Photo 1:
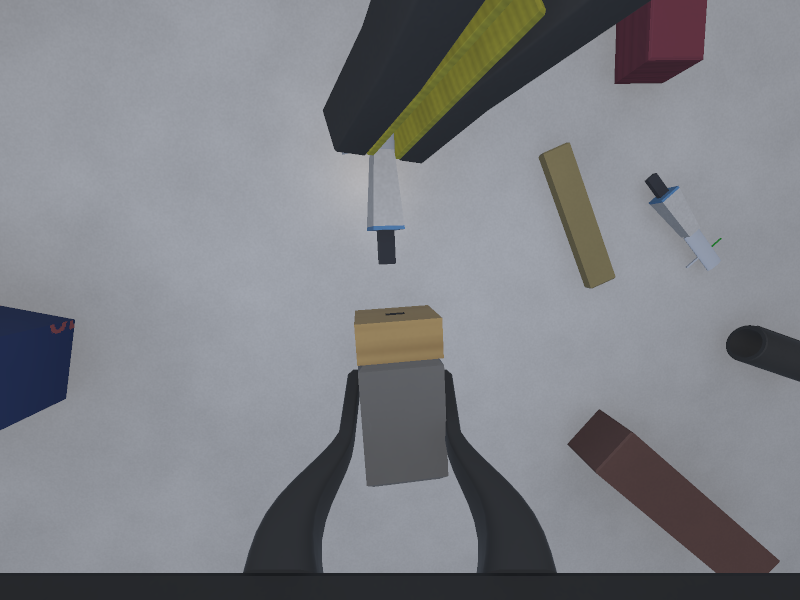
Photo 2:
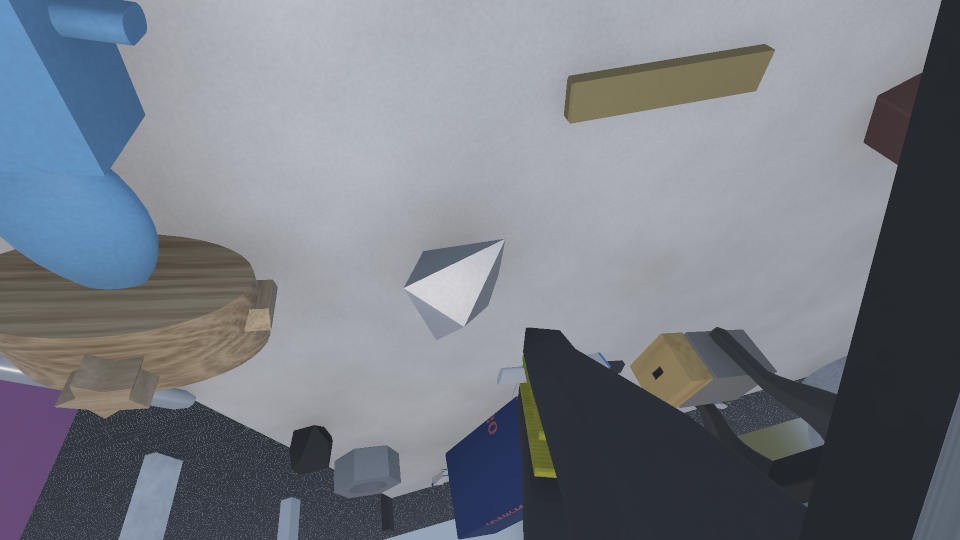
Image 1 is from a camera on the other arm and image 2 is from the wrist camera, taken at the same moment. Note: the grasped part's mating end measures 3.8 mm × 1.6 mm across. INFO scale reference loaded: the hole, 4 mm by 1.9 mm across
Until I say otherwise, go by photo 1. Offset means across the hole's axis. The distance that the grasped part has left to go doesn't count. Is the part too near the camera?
No

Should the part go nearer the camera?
Yes

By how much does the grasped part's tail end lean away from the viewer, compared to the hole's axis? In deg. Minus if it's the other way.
0

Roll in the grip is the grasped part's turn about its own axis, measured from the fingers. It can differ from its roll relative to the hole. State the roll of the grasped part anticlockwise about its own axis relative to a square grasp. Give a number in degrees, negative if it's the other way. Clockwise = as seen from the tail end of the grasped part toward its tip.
-21

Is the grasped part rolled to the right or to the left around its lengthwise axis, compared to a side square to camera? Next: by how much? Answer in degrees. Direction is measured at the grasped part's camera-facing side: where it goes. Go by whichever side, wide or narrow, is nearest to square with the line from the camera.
Hard to tell from this view: probably between 4° left and 26° right. I'd look again from closer, or from another side.
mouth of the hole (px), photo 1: [395, 313]
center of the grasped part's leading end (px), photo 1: [387, 264]
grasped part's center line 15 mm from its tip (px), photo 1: [383, 197]
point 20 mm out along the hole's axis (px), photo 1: [389, 224]
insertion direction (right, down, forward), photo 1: [0.06, 0.99, 0.16]
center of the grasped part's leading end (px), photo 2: [621, 366]
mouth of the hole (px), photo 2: [657, 372]
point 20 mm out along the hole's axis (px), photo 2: [604, 378]
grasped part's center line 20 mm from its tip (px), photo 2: [565, 371]
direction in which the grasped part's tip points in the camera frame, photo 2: [0.92, 0.03, 0.38]
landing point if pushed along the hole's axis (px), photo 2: [650, 364]
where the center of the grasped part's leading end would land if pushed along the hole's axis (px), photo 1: [390, 311]
